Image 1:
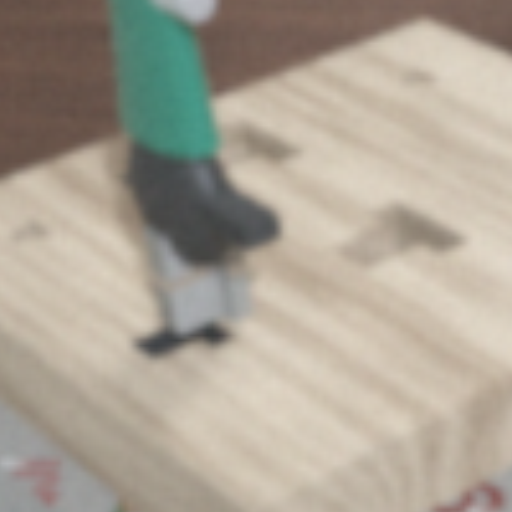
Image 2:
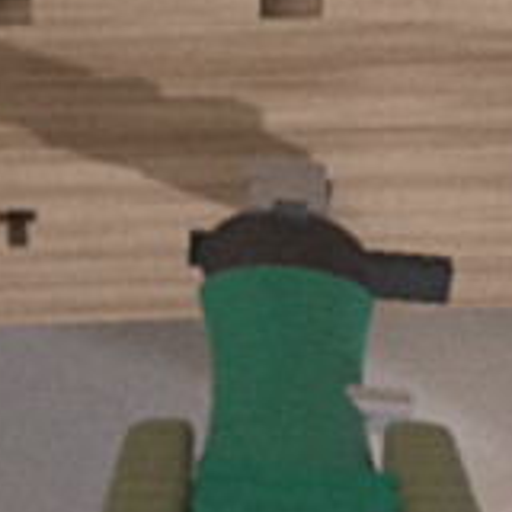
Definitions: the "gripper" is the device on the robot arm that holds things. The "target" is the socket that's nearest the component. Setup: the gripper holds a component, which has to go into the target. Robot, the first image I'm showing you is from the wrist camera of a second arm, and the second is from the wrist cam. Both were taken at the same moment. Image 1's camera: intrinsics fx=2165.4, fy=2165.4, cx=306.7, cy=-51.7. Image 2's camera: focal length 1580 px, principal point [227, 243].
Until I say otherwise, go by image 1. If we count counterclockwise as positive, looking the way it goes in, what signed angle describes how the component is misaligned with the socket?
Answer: -5°

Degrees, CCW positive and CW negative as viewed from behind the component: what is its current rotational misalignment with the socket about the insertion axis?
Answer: -5°

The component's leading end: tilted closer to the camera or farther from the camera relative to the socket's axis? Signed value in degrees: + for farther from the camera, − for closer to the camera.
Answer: -3

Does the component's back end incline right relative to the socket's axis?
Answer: no

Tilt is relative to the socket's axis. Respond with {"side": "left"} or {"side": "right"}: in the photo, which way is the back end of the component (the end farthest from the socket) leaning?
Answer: {"side": "left"}

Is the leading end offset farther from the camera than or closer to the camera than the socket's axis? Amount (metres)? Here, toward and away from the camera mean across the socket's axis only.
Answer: 0.002 m farther

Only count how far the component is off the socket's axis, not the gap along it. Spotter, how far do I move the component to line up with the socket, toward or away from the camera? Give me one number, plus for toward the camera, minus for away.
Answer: +2 mm

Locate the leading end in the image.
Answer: [202, 316]

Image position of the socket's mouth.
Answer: [176, 335]

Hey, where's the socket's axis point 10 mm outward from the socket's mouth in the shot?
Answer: [169, 243]

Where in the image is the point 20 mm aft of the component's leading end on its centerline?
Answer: [169, 126]

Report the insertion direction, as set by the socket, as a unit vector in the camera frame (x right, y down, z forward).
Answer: [0.04, 0.93, 0.37]

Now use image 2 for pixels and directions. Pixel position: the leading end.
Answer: [283, 190]

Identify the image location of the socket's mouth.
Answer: [288, 219]

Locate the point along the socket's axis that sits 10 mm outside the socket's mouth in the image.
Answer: [298, 268]

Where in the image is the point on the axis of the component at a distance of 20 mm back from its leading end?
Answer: [285, 301]

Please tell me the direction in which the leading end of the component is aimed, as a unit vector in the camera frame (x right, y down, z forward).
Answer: [0.02, -0.51, 0.86]

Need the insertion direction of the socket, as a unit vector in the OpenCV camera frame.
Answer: [-0.07, -0.47, 0.88]

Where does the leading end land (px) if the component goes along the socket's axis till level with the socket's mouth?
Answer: [283, 188]

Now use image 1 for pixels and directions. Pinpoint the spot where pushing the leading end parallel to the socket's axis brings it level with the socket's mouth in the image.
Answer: [202, 320]
